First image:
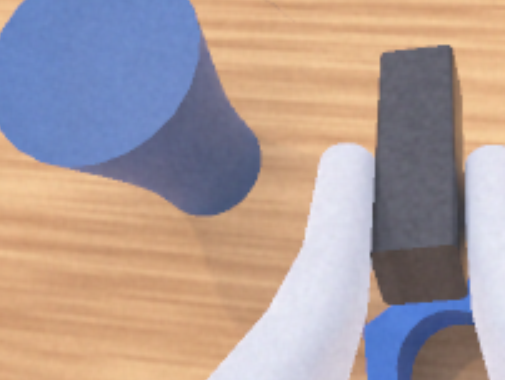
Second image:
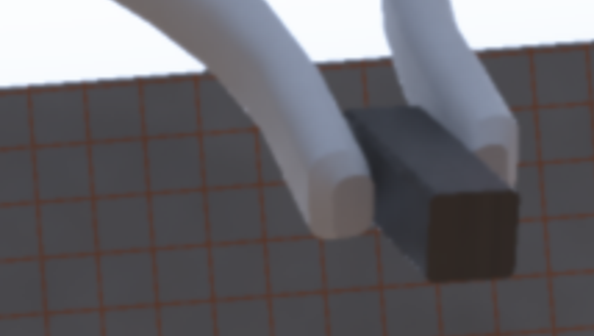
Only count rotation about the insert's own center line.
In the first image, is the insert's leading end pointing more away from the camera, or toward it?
away

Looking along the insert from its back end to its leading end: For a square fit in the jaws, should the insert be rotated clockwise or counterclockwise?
clockwise

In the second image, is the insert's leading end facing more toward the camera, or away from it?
toward
